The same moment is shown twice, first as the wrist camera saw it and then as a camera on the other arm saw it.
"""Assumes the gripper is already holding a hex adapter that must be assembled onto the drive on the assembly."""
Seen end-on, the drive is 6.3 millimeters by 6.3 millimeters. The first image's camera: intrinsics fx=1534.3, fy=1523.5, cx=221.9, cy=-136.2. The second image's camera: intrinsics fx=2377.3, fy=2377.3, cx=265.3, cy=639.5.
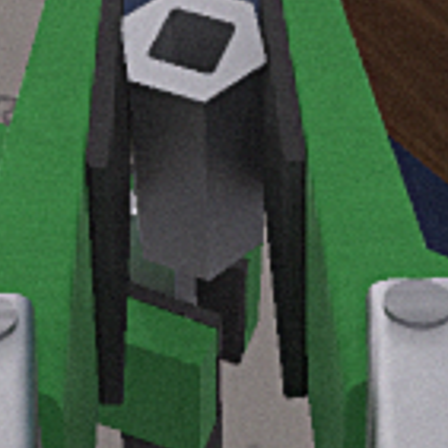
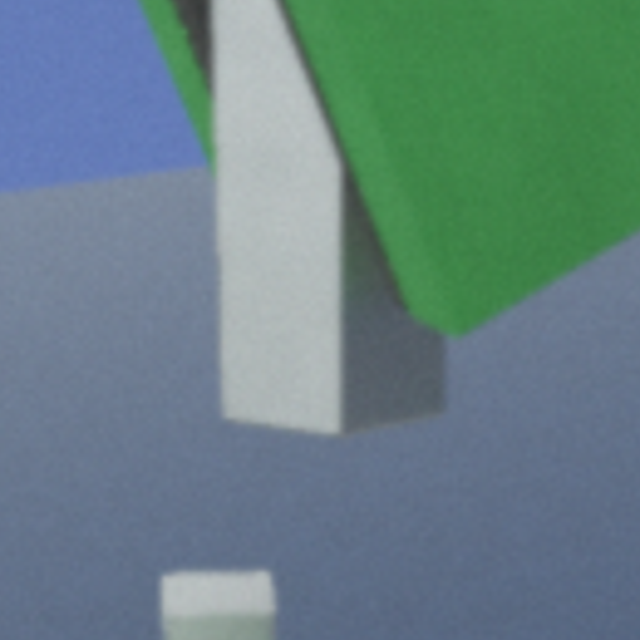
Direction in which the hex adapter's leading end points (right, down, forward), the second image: [0.01, 0.92, 0.39]

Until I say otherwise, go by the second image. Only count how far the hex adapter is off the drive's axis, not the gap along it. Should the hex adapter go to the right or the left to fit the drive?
It should go to the left.
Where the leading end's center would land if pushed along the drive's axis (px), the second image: (331, 541)
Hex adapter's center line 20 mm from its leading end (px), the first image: (194, 107)
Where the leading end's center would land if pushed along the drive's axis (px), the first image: (199, 268)
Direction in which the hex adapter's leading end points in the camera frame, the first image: [0.01, 0.73, 0.68]
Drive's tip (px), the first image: (158, 197)
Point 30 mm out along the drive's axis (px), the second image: (205, 66)
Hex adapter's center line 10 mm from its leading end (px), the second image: (329, 235)
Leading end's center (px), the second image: (330, 401)
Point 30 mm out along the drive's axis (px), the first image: (147, 28)
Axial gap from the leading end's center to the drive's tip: 9.0 mm
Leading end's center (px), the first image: (198, 222)
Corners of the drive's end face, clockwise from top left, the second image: (162, 575), (269, 571), (275, 611), (163, 615)

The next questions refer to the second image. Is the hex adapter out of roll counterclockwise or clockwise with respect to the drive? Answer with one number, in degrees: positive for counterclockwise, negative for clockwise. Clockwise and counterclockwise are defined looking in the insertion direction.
-0.2

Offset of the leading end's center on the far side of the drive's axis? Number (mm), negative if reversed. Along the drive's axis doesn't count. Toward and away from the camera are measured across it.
8.3

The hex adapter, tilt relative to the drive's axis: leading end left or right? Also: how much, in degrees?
0.0°
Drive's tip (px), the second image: (217, 593)

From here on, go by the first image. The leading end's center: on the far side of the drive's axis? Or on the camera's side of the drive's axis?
Camera's side

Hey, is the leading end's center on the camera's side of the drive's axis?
Yes
